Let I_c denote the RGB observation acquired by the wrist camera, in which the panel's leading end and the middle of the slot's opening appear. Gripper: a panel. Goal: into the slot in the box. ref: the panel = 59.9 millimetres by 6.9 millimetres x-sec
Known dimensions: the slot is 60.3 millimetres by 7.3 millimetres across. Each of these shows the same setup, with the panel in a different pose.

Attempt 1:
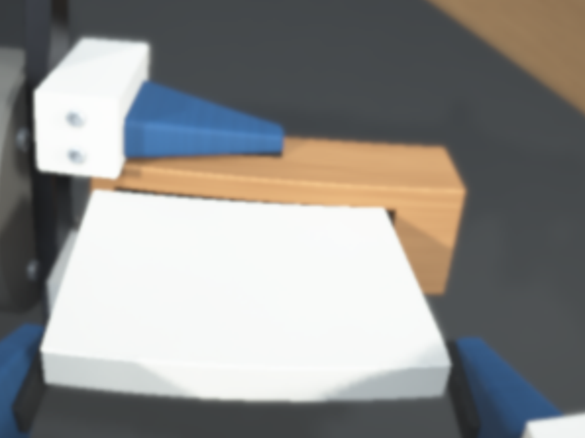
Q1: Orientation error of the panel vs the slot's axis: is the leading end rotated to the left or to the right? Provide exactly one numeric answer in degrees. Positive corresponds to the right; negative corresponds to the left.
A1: -5

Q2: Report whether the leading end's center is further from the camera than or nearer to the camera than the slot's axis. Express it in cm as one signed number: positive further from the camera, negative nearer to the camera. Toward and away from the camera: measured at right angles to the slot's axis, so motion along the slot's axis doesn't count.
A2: -0.2

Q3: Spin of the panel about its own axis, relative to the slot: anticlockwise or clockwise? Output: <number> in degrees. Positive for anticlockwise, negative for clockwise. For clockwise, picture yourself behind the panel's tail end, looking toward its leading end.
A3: -1

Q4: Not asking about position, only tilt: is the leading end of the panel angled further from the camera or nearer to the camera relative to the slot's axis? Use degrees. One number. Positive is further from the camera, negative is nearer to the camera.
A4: 1

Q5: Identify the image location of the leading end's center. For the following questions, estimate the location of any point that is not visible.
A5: x=239, y=216

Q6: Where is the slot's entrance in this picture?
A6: x=253, y=215

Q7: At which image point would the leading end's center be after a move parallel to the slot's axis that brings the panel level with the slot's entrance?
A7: x=240, y=207

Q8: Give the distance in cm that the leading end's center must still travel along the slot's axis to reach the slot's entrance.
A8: 0.4 cm

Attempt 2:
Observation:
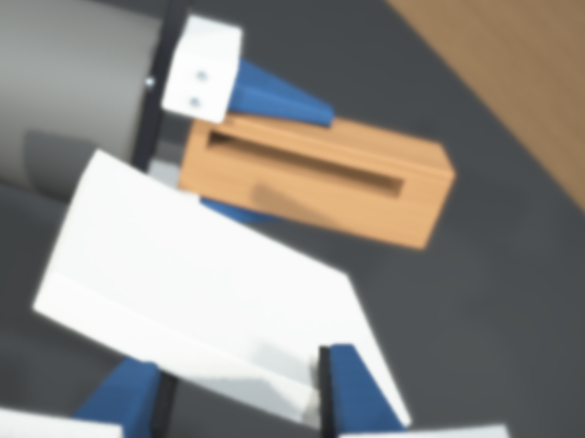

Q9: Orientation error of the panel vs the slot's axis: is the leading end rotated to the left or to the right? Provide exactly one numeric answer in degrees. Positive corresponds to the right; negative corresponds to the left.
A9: -7

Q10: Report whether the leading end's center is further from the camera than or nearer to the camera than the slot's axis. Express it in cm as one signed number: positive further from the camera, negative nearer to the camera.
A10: -1.3

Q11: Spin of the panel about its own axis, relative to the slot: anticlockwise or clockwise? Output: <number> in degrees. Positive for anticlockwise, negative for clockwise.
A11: -16

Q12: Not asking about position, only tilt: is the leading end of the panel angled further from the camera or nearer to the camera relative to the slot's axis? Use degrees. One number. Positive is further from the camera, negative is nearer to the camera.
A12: 5

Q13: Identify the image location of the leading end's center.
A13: x=218, y=231

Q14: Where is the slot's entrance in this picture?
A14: x=306, y=166

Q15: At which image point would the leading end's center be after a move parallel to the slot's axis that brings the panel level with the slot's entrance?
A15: x=237, y=121

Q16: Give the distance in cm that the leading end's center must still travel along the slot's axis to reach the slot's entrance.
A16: 6.1 cm
